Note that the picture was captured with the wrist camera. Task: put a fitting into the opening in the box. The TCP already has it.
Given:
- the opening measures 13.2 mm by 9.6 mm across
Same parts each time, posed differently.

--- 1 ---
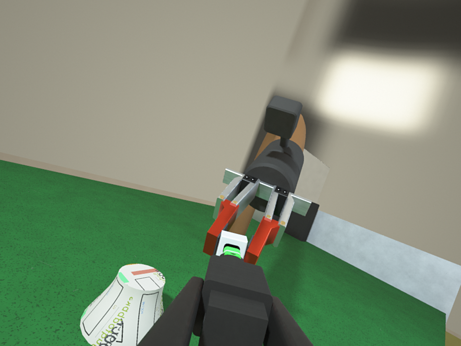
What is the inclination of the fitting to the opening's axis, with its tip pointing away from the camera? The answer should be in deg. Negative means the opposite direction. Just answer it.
0

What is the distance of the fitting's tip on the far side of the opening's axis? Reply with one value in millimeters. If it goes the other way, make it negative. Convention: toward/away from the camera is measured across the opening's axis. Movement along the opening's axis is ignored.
0

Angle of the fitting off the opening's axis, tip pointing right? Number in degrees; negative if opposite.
0

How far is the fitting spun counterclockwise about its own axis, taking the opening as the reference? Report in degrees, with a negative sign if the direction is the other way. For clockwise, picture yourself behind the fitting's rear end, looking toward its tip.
0
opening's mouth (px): [231, 250]
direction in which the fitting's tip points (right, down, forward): [0.00, 0.00, 1.00]

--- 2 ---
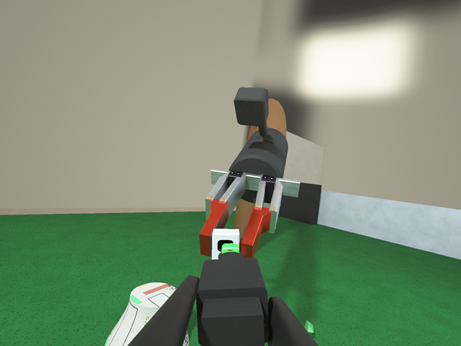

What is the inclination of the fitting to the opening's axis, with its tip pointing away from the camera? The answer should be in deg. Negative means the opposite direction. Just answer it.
-4

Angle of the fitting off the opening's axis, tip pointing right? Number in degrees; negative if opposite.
-1

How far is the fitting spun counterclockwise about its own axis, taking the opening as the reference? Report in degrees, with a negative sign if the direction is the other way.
3
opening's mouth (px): [225, 245]
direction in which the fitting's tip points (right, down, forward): [-0.01, -0.05, 1.00]
